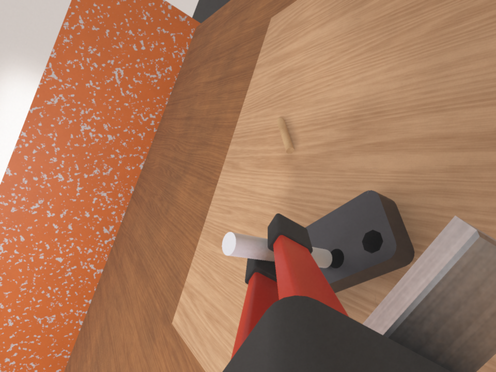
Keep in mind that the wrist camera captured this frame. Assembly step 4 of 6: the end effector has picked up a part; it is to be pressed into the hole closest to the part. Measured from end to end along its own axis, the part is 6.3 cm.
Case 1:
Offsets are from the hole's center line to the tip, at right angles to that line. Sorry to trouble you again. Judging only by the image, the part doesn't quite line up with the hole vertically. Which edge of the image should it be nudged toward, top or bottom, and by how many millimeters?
Top, 1.7 mm
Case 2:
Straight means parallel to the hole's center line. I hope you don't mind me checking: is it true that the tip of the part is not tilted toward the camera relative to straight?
Yes
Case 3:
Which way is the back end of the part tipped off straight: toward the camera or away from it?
The back end is tipped toward the camera.
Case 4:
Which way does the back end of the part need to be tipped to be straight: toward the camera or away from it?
The back end needs to be tipped away from the camera.
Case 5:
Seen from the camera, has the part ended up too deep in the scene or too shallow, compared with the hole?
Too deep
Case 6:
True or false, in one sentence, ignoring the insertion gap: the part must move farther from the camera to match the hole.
False, it must not move farther from the camera.
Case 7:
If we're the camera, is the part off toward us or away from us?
away from us
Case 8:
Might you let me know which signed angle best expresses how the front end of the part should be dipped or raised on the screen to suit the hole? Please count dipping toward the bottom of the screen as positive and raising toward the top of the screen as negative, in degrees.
+4°
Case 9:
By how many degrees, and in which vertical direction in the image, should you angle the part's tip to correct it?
4° down
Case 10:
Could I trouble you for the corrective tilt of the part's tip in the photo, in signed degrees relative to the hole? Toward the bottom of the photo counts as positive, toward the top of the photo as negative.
+4°
